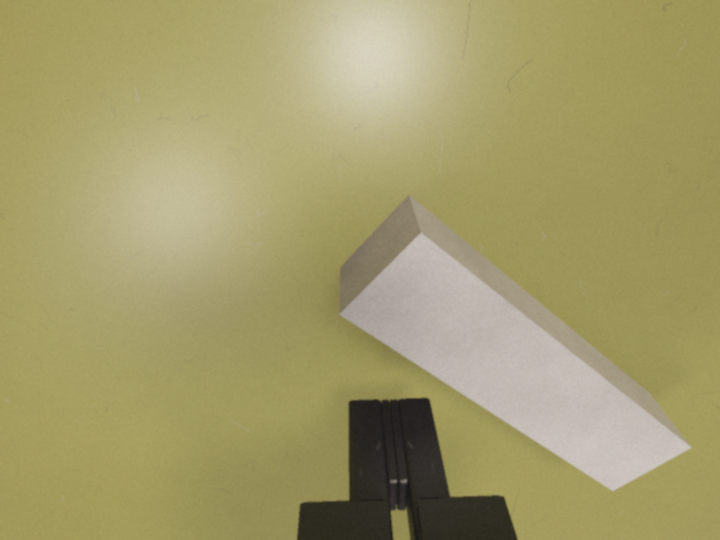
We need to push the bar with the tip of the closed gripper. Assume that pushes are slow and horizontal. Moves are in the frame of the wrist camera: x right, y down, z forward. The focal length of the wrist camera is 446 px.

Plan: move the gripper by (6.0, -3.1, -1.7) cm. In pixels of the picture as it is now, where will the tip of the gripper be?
(616, 319)

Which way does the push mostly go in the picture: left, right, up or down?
right

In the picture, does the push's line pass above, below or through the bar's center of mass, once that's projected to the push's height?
Above it

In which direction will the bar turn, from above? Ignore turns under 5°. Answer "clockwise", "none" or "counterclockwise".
clockwise
